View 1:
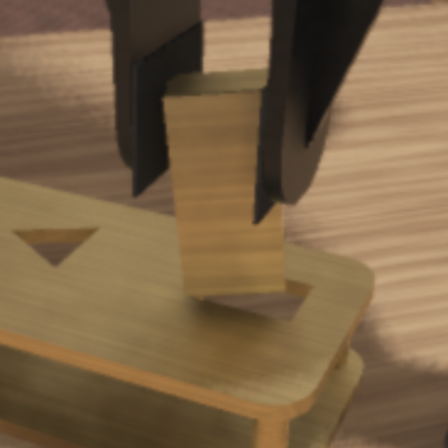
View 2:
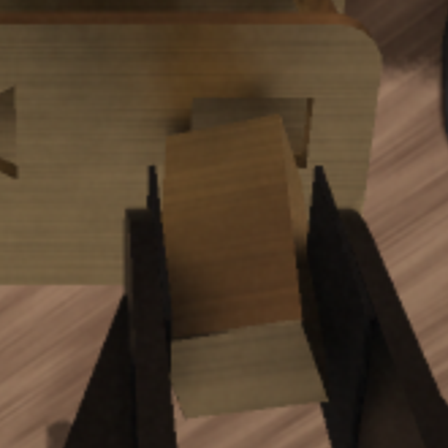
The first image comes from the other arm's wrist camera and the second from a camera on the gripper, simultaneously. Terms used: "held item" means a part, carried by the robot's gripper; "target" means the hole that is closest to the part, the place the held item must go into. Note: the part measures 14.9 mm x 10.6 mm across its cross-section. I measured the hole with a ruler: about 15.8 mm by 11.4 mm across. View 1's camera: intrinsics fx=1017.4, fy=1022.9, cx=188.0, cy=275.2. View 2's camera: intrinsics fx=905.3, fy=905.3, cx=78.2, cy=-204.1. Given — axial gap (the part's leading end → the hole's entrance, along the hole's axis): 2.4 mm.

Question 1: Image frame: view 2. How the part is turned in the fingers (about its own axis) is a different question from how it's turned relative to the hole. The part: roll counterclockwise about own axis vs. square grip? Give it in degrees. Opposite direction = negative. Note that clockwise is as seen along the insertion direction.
19
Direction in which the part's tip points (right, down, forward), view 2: [0.14, -0.31, 0.94]
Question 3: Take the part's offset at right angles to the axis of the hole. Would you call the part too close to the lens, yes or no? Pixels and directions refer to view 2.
No
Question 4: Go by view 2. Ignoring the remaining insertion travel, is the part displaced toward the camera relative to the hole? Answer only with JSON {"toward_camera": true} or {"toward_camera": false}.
{"toward_camera": false}
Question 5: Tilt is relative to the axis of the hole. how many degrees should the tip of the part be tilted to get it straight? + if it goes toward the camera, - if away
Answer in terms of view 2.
+3°
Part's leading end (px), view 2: (233, 157)
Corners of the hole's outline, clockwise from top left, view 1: (221, 263), (314, 285), (290, 321), (192, 296)
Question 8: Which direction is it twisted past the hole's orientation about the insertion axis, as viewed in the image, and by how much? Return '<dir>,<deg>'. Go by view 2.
counterclockwise,20
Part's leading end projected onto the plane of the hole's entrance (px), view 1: (235, 292)
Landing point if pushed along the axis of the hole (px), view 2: (230, 144)
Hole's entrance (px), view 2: (250, 133)
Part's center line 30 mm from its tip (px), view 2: (241, 365)
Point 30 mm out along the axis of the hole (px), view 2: (303, 336)
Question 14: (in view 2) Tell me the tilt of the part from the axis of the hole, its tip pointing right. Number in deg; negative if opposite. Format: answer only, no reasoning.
7
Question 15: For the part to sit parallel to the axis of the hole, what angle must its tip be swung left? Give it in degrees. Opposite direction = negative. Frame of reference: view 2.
7
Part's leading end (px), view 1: (236, 278)
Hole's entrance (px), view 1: (254, 291)
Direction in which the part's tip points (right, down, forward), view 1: [0.09, 0.89, 0.45]
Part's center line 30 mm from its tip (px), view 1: (220, 86)
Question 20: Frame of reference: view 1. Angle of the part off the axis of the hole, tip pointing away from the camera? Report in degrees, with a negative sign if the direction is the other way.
-3
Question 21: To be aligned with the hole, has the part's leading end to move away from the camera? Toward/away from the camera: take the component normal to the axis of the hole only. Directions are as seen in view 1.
Yes
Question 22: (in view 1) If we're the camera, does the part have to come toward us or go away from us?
away from us
